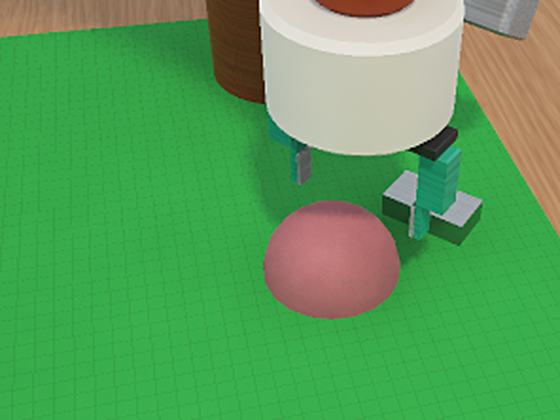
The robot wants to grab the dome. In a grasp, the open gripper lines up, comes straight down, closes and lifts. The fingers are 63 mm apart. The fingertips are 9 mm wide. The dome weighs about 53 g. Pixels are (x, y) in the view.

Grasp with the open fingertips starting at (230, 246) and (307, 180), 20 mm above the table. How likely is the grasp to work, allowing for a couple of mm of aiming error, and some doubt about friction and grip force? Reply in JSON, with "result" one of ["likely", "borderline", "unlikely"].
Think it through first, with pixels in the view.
Way in: clear.
Between the pads: nothing. They close 5 mm to the side of it.
Answer: {"result": "unlikely"}
